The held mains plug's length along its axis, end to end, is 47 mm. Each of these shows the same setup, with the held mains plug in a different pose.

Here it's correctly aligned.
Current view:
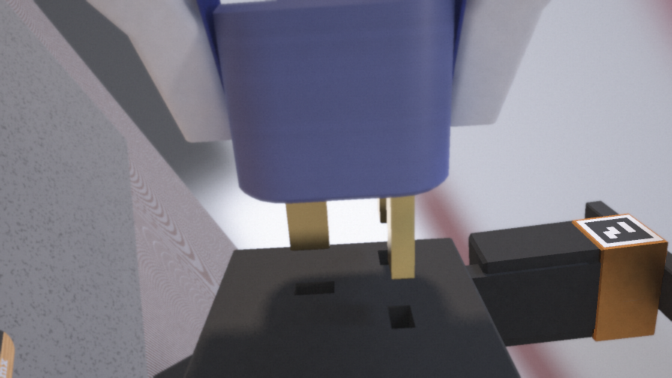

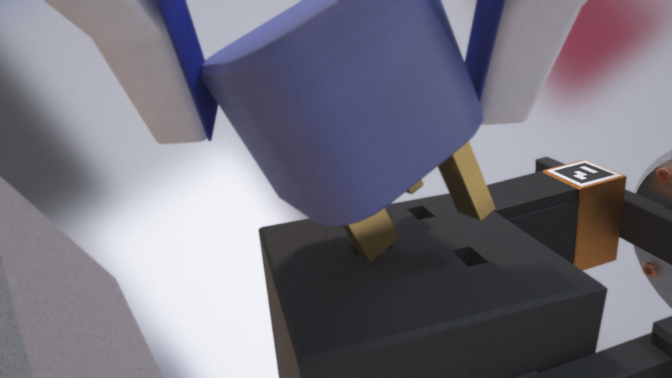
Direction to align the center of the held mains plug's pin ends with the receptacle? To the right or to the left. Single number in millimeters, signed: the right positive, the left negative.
-1.0

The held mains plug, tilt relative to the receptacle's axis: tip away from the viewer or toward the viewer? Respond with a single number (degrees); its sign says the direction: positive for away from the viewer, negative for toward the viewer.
9.2

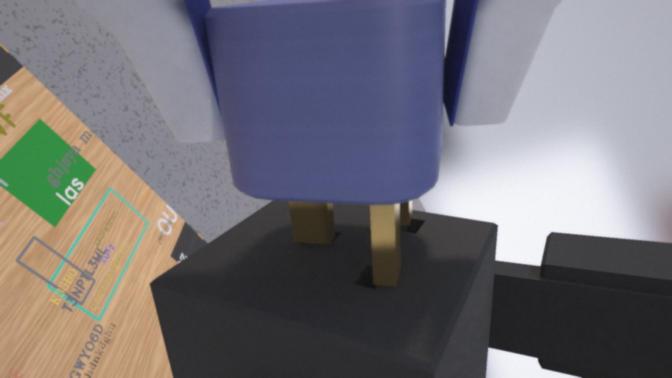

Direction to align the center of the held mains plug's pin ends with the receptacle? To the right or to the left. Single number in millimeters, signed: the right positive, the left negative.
0.3

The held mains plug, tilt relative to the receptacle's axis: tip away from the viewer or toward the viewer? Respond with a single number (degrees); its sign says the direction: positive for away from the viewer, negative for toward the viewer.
1.5

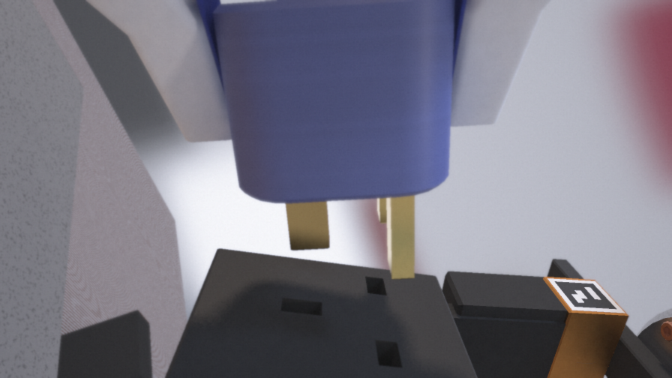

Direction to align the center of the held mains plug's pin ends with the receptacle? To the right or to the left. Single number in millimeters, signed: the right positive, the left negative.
0.8
